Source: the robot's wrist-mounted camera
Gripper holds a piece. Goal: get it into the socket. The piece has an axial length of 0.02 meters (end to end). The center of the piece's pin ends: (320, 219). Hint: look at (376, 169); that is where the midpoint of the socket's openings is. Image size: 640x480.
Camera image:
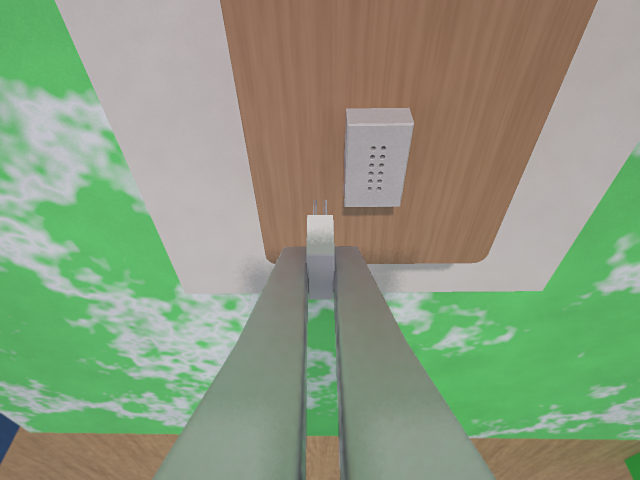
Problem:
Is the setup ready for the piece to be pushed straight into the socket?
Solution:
No. Shift the piece 15.5 mm to the right and 8.2 mm nearer to the camera. Then slide it straight in.

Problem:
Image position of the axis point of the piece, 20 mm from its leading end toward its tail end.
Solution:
(320, 278)

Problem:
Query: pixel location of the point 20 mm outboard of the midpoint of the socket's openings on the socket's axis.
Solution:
(384, 221)

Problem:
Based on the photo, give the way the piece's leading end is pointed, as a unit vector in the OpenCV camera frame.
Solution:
[-0.01, -0.72, 0.69]

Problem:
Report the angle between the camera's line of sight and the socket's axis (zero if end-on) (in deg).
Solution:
36.0°

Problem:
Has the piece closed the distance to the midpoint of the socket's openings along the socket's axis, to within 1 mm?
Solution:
no

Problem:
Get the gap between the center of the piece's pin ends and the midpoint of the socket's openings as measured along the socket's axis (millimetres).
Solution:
8.7 mm

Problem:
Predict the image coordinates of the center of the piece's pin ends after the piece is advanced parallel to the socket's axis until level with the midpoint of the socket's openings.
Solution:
(320, 198)
